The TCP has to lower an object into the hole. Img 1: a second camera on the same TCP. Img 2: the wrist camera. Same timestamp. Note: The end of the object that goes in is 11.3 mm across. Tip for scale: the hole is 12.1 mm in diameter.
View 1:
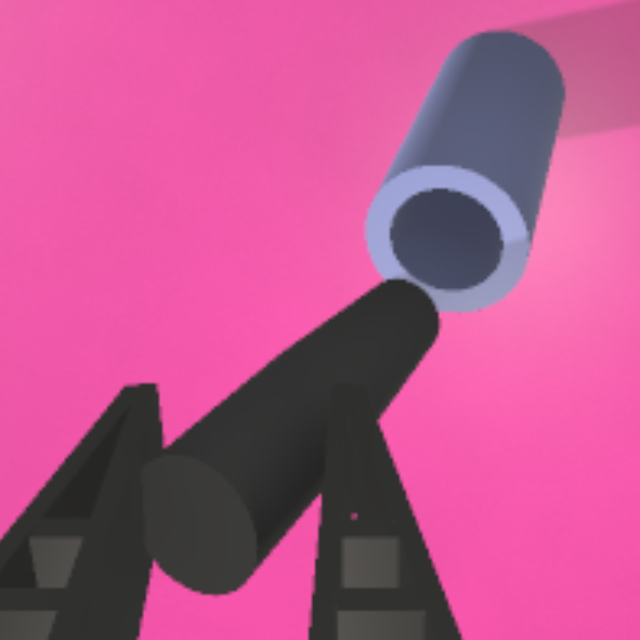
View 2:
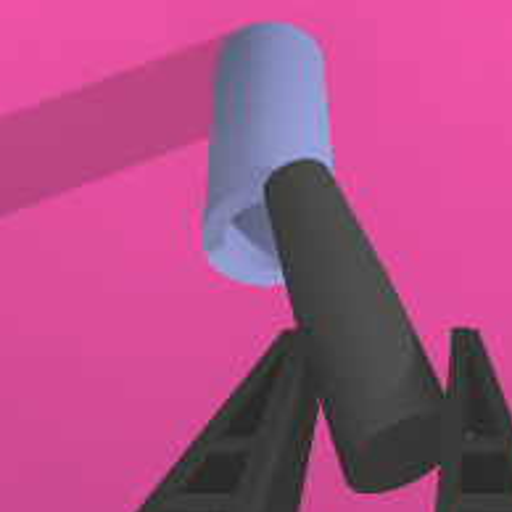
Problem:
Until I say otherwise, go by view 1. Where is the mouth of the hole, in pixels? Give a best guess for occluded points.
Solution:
[446, 240]

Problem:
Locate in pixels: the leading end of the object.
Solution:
[403, 316]

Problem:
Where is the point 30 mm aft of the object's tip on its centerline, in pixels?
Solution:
[252, 465]

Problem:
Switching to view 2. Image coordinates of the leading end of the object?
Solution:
[297, 184]

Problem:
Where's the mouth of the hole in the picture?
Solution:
[271, 237]

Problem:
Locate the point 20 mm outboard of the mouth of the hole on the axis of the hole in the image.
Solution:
[273, 358]

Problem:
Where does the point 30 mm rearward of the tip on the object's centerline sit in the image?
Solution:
[374, 380]

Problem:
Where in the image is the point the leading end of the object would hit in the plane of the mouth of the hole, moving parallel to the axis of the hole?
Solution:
[297, 178]

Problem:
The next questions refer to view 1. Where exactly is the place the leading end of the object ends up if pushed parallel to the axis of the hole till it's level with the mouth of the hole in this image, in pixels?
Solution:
[405, 310]

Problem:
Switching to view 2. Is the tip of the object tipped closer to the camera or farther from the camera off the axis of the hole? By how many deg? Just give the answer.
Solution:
closer, 5°

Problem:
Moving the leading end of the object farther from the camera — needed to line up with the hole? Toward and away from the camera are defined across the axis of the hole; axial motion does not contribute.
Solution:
yes

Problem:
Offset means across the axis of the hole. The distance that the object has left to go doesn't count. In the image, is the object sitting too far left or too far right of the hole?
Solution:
Right

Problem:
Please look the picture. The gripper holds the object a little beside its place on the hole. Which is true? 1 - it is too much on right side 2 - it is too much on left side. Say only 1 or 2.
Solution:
1

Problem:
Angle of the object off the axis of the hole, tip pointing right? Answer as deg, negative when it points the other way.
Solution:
-13

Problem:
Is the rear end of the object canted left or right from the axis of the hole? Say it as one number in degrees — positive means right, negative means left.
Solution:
13
